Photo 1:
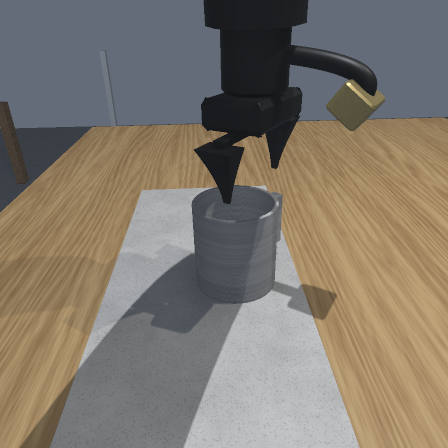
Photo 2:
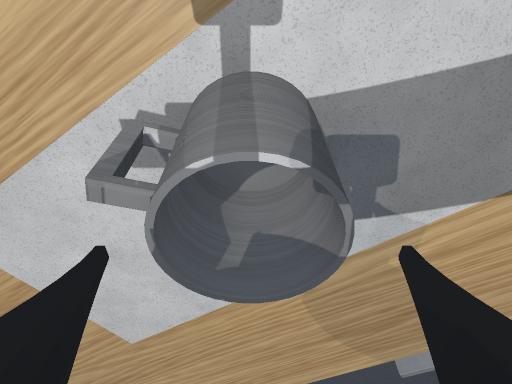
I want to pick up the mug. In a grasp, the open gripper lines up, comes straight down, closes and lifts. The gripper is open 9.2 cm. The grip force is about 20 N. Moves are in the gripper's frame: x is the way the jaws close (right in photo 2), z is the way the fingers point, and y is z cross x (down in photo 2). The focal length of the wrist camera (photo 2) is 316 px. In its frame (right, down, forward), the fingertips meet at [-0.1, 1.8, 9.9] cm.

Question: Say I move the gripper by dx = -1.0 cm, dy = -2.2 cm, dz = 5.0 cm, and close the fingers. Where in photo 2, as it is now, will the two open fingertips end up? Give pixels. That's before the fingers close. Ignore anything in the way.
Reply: [114, 119] and [344, 119]

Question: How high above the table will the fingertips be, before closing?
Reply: 6.5 cm

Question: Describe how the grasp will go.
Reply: A finger catches its edge, and pushes it aside.

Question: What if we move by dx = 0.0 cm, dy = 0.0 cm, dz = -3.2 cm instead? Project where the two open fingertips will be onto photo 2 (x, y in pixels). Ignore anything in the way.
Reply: [55, 352] and [450, 351]

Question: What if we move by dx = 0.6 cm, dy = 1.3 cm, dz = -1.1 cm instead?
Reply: [124, 305] and [421, 305]
